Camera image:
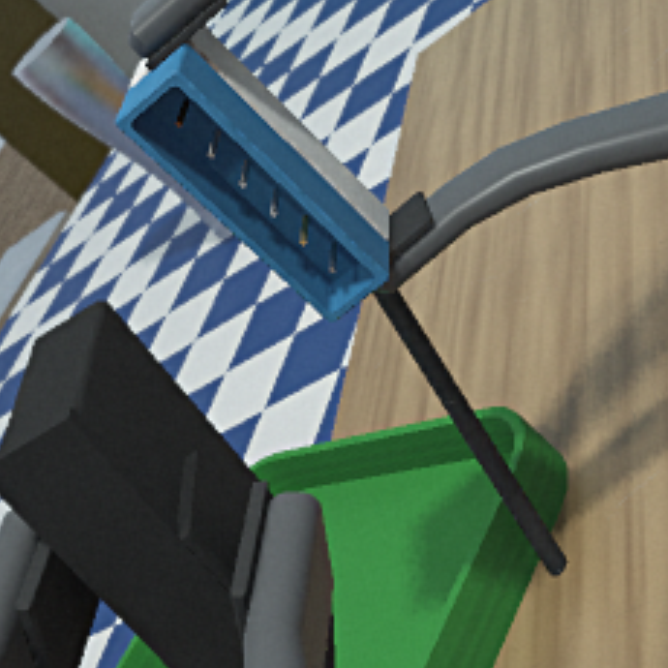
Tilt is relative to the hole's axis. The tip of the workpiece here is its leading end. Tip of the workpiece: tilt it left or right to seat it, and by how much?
Right by 3°
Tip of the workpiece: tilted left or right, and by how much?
Left by 3°
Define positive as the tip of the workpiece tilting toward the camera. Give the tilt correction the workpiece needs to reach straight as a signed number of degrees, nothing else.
4
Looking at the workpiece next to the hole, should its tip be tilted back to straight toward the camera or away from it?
Its tip should be tilted back toward the camera.
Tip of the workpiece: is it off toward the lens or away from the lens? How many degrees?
Away from the lens, 4°
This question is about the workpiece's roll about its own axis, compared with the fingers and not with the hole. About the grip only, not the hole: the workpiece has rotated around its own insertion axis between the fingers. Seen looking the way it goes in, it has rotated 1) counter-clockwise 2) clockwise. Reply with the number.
1
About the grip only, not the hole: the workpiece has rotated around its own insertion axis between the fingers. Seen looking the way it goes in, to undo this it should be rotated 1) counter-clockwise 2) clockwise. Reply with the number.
2
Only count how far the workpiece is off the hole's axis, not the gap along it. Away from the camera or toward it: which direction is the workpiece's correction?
Away from the camera.
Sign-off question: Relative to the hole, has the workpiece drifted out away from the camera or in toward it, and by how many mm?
In toward the camera, 1.7 mm
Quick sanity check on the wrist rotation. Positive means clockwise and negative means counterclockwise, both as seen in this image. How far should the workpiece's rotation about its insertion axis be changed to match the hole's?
-9°
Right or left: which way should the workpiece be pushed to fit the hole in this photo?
It should be pushed to the right.
